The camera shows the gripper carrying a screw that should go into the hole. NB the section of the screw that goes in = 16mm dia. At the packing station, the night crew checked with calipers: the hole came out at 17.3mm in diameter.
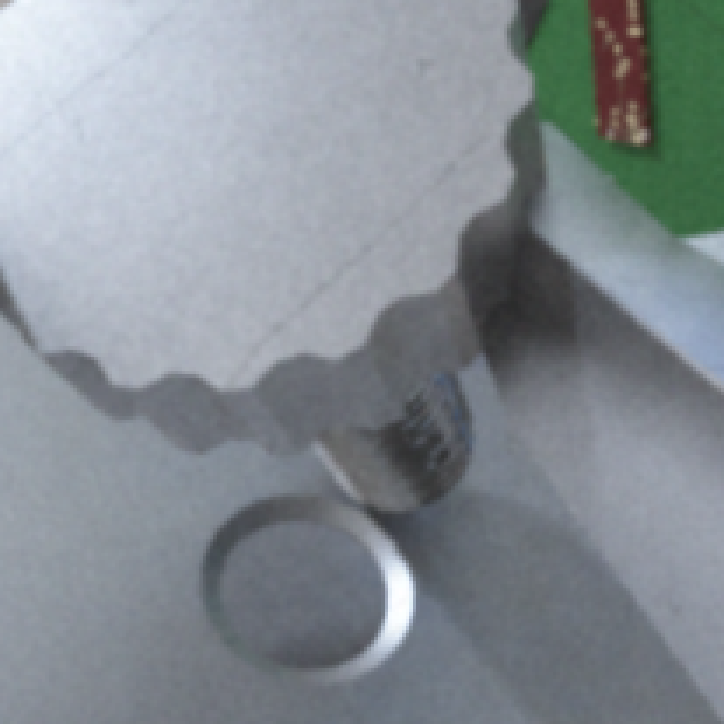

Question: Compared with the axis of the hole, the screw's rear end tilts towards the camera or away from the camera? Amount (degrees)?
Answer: 23° towards
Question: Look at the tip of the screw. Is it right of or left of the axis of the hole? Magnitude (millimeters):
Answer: 6.2 mm right
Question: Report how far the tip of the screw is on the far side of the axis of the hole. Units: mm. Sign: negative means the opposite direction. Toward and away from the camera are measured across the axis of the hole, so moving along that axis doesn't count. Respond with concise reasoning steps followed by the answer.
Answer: Leading end at (400, 439), hole at (305, 583)
Gap along the axis ≈ 5.2 mm
Pushed straight in, it lands at (393, 469)
Its miss has a component of 133.1 px away from the camera
Scale that way ≈ 8.11 px/mm
Offset = 133.1 / 8.11 = 16.4 mm
Answer: 16.4
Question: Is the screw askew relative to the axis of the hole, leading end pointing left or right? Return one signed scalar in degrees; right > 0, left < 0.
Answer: 14
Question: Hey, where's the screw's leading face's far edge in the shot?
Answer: (407, 374)
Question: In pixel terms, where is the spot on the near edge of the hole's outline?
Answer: (287, 660)
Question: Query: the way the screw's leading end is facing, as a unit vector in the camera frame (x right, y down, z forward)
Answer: [0.29, 0.47, 0.84]
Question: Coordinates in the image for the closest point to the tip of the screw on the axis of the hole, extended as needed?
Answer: (311, 555)
